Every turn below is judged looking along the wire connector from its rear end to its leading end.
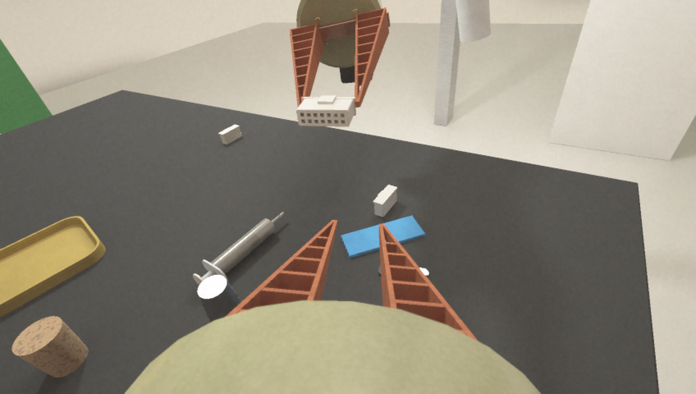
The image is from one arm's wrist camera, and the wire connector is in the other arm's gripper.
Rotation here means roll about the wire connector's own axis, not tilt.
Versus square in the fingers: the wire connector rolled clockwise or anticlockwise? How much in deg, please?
8° anticlockwise
